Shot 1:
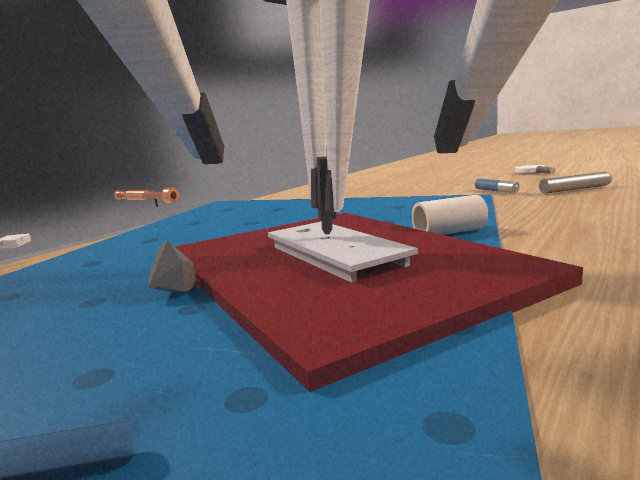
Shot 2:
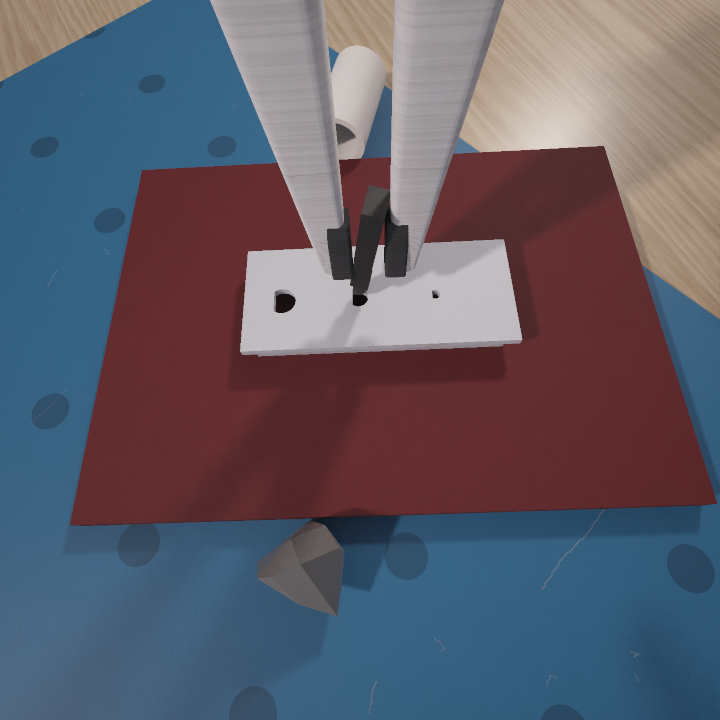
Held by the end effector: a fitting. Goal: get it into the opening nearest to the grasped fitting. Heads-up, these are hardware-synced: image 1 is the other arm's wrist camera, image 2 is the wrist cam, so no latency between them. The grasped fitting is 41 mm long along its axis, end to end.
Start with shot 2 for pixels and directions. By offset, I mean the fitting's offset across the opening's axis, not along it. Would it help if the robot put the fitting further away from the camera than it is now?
No
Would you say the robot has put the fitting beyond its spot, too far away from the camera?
Yes
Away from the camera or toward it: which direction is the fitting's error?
Away from the camera.
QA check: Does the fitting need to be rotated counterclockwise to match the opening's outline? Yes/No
Yes
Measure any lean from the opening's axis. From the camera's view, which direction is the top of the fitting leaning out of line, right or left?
Right
